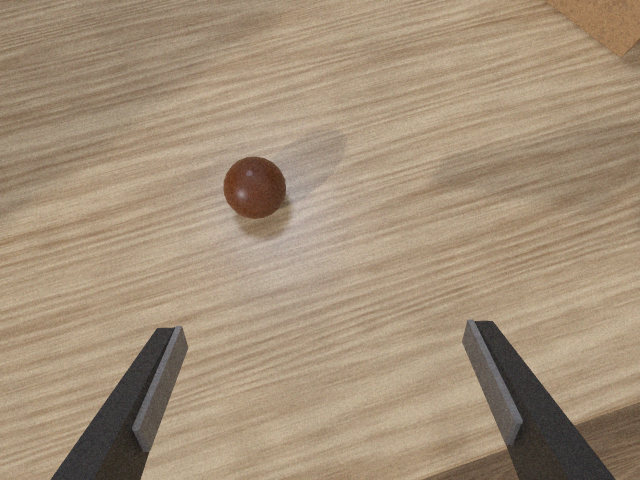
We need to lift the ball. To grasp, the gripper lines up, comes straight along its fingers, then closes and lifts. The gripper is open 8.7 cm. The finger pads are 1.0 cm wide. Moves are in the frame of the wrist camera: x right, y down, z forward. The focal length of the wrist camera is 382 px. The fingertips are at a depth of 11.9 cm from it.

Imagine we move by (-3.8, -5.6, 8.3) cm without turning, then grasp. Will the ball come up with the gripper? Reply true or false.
true

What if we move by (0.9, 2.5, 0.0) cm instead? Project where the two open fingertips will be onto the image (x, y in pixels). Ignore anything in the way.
(213, 414) and (491, 409)

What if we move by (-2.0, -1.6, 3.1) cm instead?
(164, 276) and (384, 271)
